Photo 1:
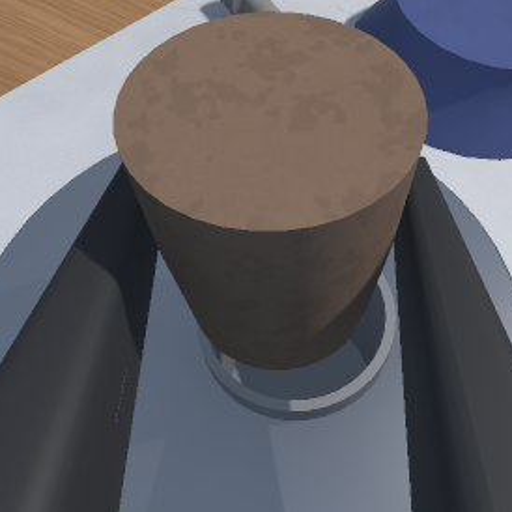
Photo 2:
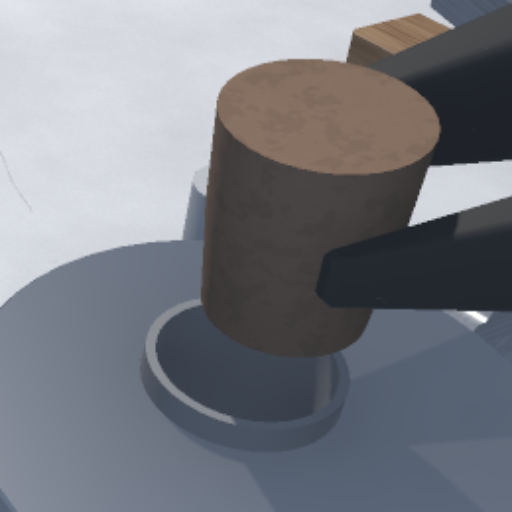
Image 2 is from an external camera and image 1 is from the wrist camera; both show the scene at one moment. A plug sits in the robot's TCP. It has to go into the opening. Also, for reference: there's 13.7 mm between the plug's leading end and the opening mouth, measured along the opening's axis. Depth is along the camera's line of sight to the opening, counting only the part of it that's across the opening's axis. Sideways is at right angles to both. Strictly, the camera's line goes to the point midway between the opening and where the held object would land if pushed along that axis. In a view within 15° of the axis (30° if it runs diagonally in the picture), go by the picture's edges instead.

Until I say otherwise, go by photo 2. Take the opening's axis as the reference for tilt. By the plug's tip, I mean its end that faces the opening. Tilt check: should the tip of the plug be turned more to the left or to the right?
left
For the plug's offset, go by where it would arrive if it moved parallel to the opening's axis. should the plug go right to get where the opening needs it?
no
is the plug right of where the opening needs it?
yes
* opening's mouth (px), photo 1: (296, 311)
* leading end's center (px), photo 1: (280, 287)
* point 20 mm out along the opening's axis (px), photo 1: (292, 254)
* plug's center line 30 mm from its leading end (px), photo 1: (274, 156)
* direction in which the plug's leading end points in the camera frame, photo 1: [-0.02, 0.59, 0.81]
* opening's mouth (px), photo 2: (246, 359)
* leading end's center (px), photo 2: (283, 305)
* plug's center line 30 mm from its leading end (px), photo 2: (316, 157)
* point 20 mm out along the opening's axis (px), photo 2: (273, 270)
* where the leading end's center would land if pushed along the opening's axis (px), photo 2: (264, 365)
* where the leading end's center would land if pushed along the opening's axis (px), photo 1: (283, 324)
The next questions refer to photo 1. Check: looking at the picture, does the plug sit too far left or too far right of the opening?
Too far left
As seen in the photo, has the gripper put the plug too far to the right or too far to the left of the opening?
It has put it too far to the left.
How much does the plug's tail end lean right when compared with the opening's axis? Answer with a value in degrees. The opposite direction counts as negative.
+1
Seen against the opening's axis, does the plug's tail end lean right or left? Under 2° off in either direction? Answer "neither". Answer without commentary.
neither
